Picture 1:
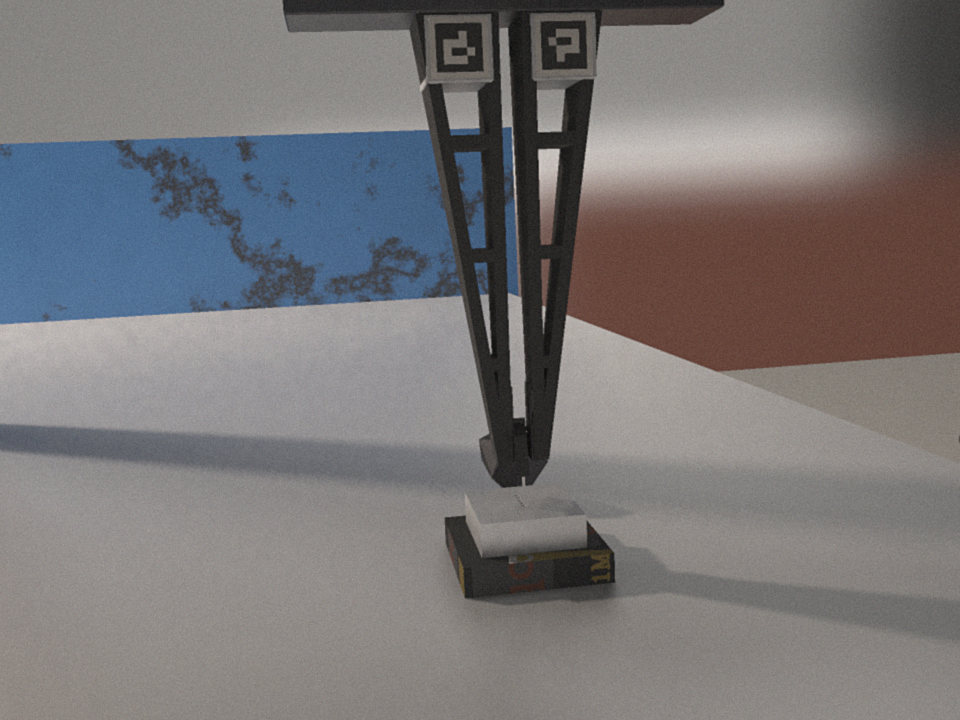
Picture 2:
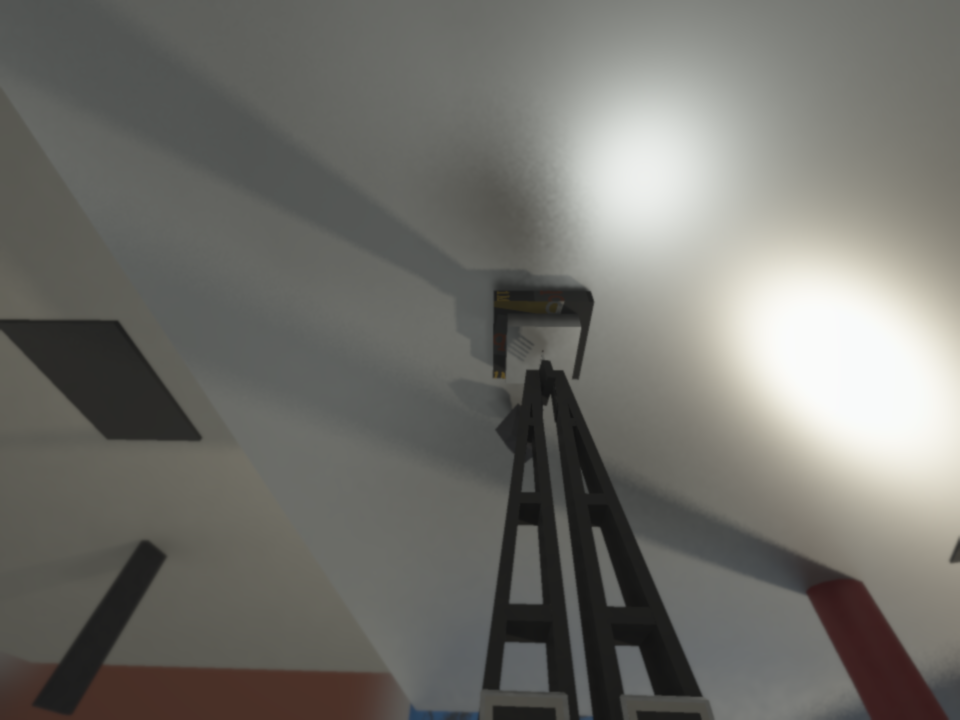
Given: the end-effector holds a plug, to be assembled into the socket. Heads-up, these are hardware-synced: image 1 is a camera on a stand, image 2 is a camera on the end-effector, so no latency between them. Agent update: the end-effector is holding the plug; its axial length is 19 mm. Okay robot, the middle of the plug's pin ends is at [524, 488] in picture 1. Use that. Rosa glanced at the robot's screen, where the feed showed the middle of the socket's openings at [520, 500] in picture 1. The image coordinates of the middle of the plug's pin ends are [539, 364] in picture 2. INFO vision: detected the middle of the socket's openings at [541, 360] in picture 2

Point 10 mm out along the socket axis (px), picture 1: [518, 467]
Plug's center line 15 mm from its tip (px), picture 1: [520, 440]
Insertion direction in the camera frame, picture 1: [0.05, 0.99, 0.15]
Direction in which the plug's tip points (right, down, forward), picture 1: [0.08, 0.95, 0.31]
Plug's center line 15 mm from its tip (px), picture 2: [545, 385]
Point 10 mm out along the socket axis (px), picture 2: [543, 376]
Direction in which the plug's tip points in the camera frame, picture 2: [-0.03, -0.53, 0.84]
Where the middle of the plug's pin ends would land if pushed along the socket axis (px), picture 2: [538, 359]
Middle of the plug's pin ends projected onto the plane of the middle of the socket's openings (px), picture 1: [524, 500]
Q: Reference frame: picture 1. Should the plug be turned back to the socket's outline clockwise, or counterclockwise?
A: counterclockwise
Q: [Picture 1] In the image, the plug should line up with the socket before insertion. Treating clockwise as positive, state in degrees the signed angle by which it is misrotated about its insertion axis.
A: +10°
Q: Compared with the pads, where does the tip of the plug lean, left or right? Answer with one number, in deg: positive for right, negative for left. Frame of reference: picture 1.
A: 3
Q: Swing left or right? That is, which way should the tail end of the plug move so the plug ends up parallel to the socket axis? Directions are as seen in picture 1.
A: Right
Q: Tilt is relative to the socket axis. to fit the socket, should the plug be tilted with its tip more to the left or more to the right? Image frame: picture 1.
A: left
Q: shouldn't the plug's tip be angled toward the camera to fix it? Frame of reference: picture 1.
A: yes
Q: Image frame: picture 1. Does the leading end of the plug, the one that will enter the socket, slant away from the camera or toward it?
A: away
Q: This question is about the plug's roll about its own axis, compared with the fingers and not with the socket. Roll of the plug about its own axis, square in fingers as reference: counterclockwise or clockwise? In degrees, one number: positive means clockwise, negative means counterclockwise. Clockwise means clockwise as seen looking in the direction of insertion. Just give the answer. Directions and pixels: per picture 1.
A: 10
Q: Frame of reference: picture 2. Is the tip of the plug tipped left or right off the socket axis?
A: Left
